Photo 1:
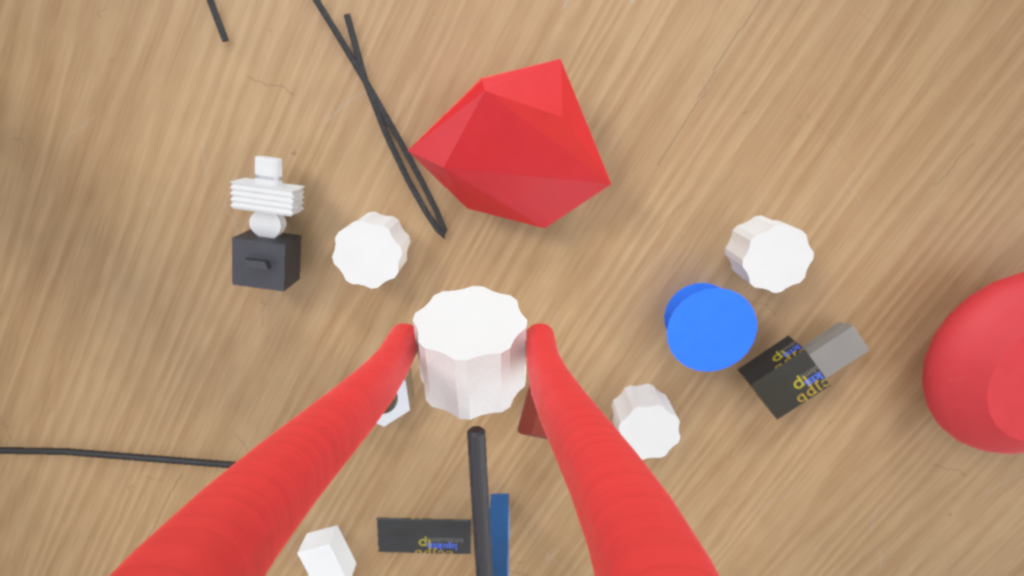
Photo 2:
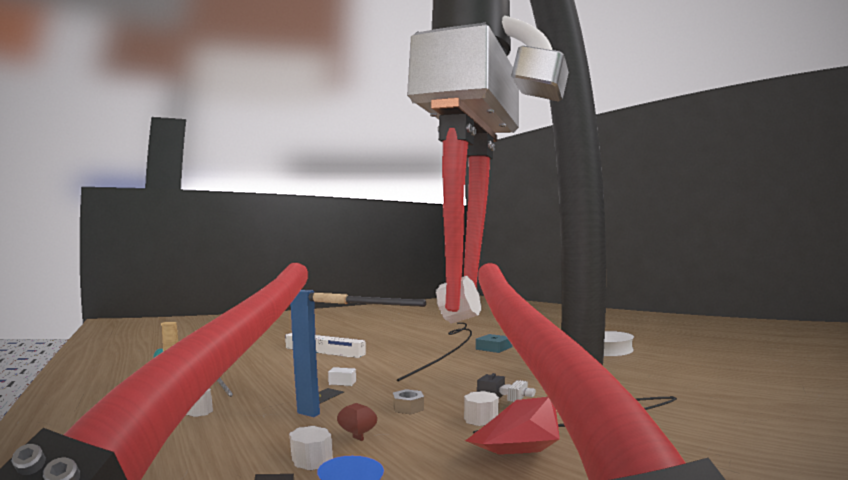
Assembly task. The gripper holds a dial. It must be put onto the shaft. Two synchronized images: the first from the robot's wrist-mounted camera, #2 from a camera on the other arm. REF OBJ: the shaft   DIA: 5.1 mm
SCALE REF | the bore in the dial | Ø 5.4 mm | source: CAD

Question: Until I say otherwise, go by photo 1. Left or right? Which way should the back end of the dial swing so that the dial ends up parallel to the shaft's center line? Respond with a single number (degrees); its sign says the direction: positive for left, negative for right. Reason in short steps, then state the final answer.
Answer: Leading end at (473, 379)
20 mm back along its center line: (469, 322)
If it were straight, that would be at (469, 308)
The difference has a component of 0.0 px left
At about 3.98 px/mm, that's 0.0 / 3.98 = 0.0 mm
Its back end leans asin(0.0 / 20) = 0° that way
Final answer: 0

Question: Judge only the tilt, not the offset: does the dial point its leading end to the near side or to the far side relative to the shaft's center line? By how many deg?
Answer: Far side, 19 degrees

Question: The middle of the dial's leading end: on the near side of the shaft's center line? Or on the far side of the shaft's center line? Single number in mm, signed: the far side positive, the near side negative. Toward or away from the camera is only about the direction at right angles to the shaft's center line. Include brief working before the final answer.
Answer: Photo 1: leading end at (473, 379), shaft at (475, 429)
Photo 2: leading end at (445, 304), shaft at (425, 303)
Let g be the gap along the axis, d the offset away from photo 1's camera, and s the offset to the right in photo 1
s ≈ 0.0 mm
In photo 1 it looks 13.1 mm out along the axis: 0.85 g + 0.52 d = 13.1
In photo 2 it looks 0.1 mm across the axis (down is positive): 0.97 d + 0.24 s = 0.1
Solving: g = 15.3 mm, d = 0.1 mm
Final answer: 0.1
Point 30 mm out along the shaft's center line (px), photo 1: (470, 327)
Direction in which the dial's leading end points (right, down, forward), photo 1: [0.00, 0.80, 0.60]
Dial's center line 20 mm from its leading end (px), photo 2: (471, 295)
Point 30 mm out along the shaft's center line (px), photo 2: (466, 304)
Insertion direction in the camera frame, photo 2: [-0.92, 0.02, 0.39]
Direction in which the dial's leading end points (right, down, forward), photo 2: [-0.86, 0.35, 0.38]
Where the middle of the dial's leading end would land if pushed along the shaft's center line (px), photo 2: (425, 303)
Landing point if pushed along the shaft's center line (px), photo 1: (476, 429)

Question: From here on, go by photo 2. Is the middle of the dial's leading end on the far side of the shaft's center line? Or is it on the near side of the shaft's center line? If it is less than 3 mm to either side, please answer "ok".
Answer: ok
